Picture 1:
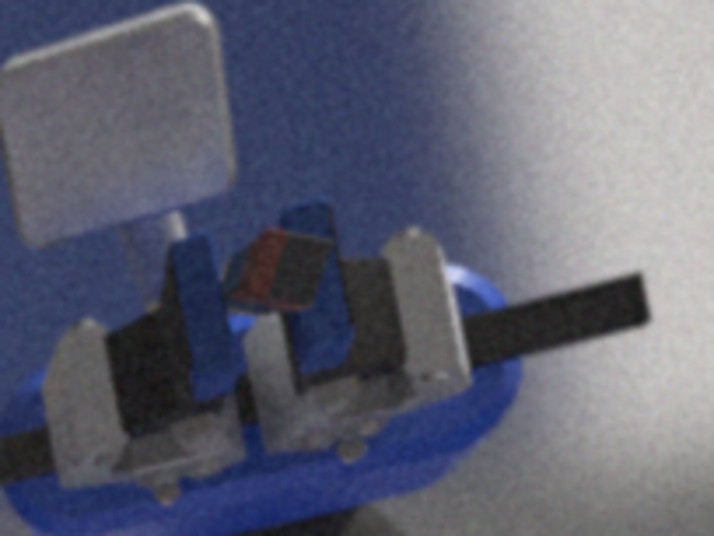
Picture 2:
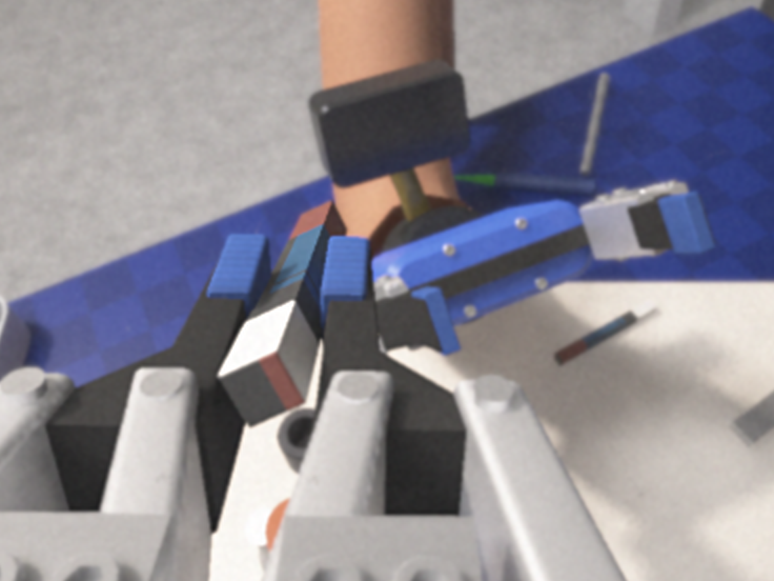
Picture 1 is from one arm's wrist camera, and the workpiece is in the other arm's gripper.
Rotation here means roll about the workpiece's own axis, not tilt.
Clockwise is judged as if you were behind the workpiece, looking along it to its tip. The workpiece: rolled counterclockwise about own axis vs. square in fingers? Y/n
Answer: yes
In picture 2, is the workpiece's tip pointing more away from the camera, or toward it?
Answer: away
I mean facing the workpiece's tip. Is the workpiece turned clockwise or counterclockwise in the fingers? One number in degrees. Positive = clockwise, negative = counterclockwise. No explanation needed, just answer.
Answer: +27
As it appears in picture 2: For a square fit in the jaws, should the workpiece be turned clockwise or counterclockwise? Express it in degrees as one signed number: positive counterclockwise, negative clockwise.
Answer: -27
